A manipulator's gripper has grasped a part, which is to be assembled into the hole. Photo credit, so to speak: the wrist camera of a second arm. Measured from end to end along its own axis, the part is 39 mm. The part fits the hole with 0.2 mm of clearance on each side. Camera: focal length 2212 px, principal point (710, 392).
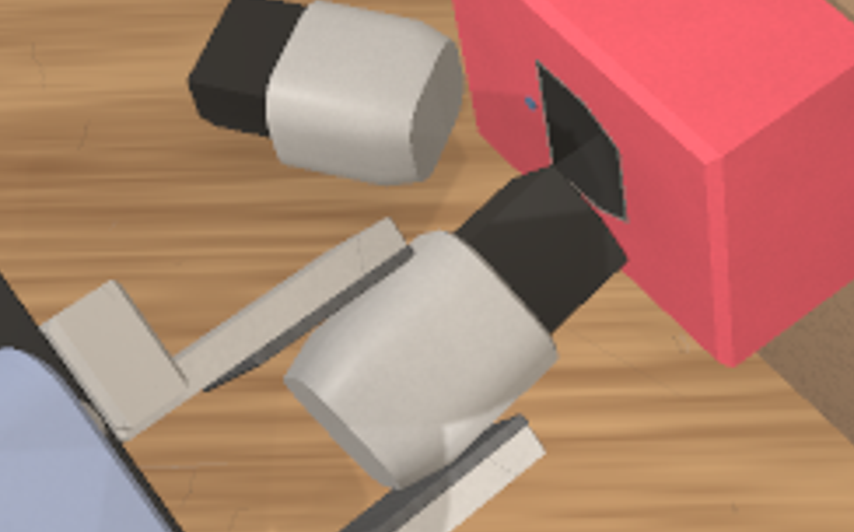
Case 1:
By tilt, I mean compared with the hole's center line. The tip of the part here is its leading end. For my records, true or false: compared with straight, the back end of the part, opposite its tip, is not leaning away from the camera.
False

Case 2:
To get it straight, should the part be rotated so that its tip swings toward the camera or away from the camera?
Away from the camera

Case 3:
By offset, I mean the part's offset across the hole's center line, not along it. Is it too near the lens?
Yes

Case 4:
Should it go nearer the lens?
No

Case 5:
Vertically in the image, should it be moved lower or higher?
Higher

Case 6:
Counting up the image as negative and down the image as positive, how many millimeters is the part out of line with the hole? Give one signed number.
+6.1 mm

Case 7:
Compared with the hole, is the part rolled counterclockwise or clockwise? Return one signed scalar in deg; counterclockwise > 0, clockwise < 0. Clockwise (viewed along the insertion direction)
-38

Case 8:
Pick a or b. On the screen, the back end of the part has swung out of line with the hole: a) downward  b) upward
a

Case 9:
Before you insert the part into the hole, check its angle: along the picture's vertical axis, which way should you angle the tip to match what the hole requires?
Down
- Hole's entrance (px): (583, 150)
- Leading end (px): (573, 216)
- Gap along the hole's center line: 8.5 mm
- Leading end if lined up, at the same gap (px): (530, 185)
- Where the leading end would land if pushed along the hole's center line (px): (627, 179)
